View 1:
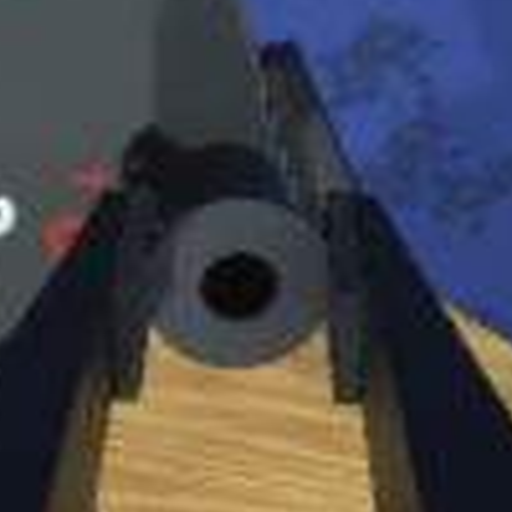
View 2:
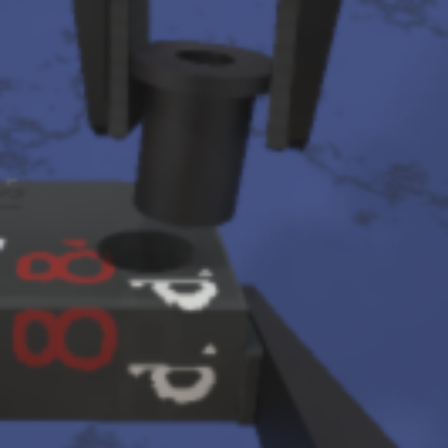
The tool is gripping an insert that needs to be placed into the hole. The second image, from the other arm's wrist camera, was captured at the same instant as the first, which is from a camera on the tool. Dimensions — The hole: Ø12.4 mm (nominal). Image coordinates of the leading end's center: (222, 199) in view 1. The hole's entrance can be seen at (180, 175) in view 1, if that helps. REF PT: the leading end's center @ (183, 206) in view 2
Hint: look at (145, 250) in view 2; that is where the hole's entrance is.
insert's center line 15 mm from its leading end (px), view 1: (236, 272)
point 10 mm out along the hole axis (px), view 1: (177, 217)
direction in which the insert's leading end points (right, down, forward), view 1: [-0.08, -0.41, 0.91]
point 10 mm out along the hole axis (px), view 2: (149, 173)
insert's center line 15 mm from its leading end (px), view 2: (202, 80)
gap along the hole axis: 6 mm
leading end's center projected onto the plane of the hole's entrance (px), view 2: (180, 254)
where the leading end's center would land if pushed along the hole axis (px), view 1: (222, 173)

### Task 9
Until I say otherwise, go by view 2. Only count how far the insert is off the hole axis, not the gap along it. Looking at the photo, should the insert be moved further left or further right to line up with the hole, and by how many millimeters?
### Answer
Further left, 4 mm

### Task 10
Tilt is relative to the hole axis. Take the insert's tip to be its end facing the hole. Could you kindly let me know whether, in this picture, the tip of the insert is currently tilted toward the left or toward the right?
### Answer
The tip is tilted toward the left.

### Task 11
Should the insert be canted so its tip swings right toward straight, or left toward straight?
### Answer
Right
